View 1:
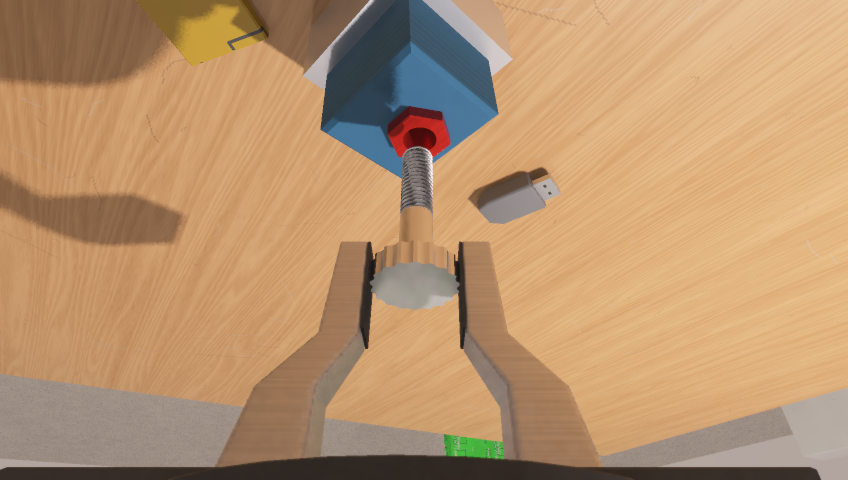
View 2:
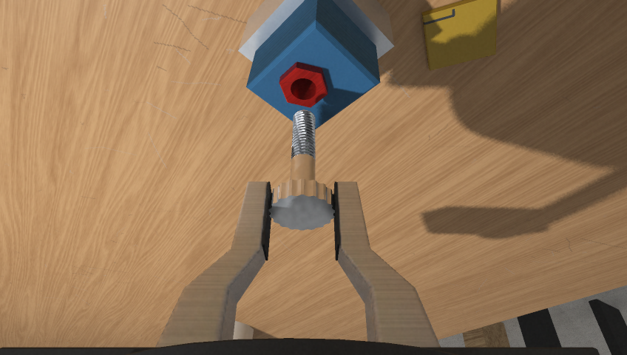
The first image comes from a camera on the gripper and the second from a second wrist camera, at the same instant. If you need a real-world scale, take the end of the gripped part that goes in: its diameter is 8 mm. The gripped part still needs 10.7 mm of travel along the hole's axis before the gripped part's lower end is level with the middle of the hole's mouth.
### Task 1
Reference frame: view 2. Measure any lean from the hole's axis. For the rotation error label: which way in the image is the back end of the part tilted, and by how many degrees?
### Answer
Right, 3°
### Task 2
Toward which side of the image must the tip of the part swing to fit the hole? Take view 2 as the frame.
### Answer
Right
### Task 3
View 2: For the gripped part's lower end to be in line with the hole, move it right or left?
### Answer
Left
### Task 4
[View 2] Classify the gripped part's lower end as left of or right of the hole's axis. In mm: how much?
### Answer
Right, 1.2 mm
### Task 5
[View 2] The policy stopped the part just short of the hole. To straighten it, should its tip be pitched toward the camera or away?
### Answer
Its tip should be pitched away from the camera.
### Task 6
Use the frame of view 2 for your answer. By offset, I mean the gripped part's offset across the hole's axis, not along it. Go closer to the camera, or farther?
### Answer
Closer.
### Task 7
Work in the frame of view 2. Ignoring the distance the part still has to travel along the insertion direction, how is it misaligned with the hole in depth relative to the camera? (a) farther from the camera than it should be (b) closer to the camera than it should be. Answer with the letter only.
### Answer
a
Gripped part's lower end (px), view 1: (417, 156)
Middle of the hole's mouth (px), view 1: (419, 140)
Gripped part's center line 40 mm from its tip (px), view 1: (414, 287)
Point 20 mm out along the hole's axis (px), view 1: (422, 194)
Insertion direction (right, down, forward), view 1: [-0.05, -0.81, 0.59]
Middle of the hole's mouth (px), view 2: (303, 89)
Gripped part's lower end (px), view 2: (304, 117)
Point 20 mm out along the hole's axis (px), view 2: (299, 126)
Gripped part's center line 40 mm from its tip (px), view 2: (302, 213)
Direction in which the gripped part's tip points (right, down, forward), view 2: [0.00, -0.79, 0.61]
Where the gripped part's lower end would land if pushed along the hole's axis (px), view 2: (305, 98)
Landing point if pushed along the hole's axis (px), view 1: (416, 128)
